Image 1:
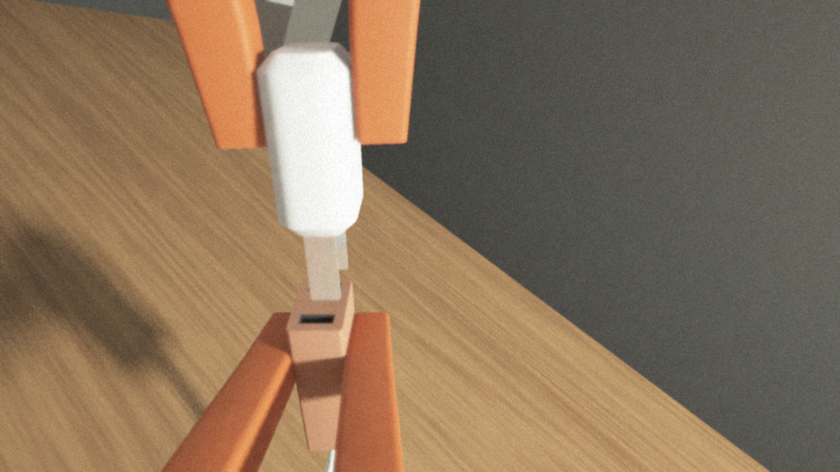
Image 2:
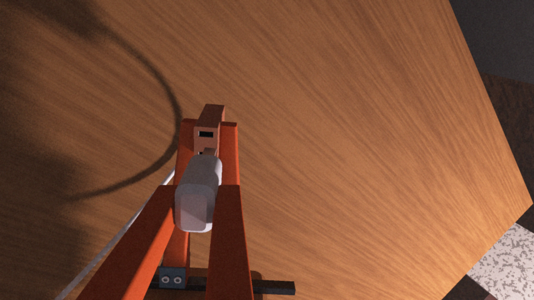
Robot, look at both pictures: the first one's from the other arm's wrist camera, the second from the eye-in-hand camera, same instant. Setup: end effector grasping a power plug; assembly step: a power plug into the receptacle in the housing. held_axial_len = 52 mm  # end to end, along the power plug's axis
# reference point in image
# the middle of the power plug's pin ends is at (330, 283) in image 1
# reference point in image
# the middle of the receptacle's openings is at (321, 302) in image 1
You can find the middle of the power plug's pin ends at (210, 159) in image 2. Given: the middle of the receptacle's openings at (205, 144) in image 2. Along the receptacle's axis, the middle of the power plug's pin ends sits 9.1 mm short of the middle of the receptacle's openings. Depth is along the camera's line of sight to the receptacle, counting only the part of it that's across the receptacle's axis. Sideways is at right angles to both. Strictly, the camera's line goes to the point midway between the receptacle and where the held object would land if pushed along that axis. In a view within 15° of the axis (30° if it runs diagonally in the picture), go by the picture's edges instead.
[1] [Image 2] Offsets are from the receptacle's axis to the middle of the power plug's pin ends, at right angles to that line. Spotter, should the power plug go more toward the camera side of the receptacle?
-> Yes

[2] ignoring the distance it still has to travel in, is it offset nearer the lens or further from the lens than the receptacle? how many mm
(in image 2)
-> further from the lens, 3.4 mm

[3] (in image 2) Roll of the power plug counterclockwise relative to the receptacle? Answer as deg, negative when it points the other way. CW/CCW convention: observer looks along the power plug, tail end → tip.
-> -0.4

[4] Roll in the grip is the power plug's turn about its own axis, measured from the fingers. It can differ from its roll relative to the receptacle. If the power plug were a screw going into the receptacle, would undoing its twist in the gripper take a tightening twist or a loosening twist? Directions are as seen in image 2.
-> It would take a loosening twist of 4.8 degrees.

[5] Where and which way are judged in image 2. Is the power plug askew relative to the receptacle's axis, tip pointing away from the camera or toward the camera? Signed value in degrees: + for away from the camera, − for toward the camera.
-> +2.9
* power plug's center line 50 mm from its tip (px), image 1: (308, 56)
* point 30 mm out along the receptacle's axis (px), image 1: (307, 193)
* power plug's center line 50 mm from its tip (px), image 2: (194, 210)
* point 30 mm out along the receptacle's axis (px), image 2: (196, 170)
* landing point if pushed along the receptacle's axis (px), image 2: (212, 152)
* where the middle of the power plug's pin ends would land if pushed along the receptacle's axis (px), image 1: (334, 313)
